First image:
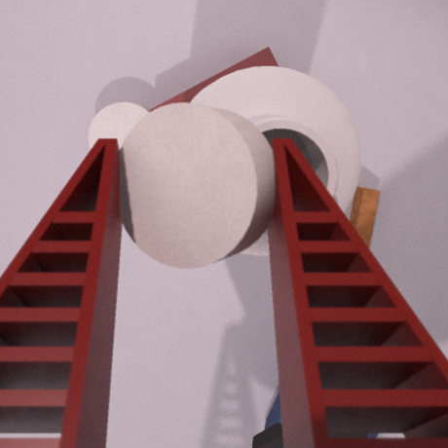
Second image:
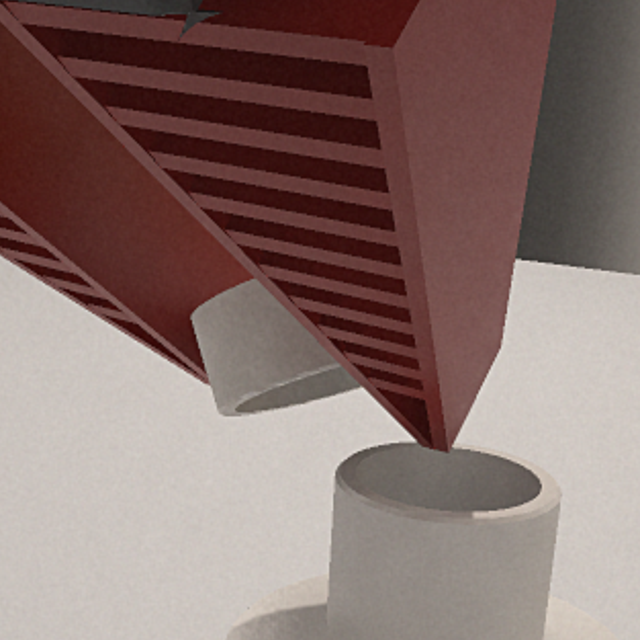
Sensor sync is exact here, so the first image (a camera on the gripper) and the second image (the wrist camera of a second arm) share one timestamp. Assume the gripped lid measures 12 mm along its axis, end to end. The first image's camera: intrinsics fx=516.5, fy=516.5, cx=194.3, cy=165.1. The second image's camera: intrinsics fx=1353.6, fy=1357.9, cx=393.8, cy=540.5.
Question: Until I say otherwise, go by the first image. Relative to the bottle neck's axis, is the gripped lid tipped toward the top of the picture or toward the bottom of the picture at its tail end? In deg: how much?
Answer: 6° up
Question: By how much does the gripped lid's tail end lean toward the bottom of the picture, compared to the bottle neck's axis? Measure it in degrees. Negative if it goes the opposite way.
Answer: -6
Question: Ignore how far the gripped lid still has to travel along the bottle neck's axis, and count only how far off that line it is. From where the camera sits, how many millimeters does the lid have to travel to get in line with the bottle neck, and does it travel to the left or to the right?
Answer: 17 mm, to the right
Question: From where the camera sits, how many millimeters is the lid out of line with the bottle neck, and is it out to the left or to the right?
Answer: 17 mm, to the left
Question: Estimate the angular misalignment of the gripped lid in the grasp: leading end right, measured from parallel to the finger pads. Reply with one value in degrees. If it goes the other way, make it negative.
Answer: 29
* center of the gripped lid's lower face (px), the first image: [208, 183]
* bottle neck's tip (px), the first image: [279, 177]
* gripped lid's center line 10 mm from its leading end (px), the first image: [185, 185]
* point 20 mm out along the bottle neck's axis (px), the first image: [296, 193]
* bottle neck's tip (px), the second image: [448, 477]
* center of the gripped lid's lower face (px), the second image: [343, 379]
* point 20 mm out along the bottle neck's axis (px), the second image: [464, 314]
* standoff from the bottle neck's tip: 8 mm
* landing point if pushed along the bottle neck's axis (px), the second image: [339, 444]
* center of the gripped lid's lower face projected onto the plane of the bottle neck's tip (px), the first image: [207, 176]
